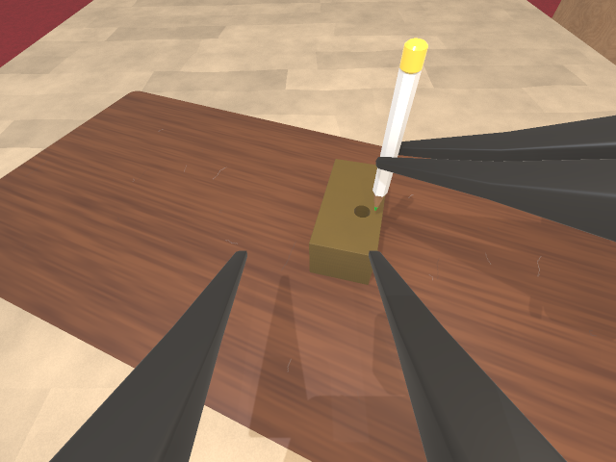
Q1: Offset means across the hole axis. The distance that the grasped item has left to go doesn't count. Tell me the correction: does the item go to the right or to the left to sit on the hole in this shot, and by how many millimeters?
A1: To the left, 9 millimeters
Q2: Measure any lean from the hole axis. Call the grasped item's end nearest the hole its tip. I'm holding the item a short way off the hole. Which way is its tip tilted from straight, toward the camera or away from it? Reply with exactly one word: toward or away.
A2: away
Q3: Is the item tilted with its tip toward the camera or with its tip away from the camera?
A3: It's tilted 3° with its tip away from the camera.
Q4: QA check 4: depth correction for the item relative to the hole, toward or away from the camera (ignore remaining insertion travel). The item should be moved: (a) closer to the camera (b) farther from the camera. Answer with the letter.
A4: b
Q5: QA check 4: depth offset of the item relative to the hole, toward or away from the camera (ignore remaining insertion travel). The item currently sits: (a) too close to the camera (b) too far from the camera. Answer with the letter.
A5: a
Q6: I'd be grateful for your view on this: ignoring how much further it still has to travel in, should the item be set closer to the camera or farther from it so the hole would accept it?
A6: farther
